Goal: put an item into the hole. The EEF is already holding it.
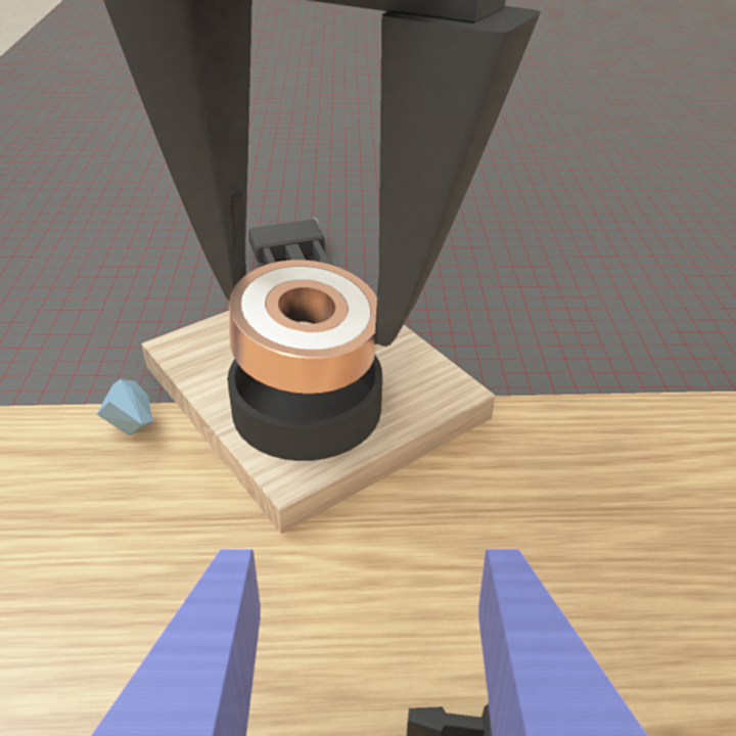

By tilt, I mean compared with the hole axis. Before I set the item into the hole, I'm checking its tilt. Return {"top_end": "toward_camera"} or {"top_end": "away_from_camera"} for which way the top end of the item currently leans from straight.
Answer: {"top_end": "toward_camera"}
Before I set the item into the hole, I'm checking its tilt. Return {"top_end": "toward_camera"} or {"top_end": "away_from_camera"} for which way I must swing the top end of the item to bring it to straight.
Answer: {"top_end": "away_from_camera"}
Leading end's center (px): x=303, y=340
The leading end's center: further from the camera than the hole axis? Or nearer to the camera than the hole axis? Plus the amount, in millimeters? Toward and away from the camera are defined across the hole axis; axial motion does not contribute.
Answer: Nearer, 3.2 mm
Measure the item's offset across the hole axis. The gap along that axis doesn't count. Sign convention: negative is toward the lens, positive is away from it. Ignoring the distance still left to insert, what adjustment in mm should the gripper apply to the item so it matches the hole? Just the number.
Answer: 3.2
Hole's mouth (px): x=305, y=372
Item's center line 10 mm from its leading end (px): x=305, y=315
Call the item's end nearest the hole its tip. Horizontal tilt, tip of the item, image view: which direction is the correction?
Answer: Right
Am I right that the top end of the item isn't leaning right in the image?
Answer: No
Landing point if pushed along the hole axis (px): x=305, y=379
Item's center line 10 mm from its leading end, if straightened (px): x=301, y=313
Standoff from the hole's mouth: 15.3 mm
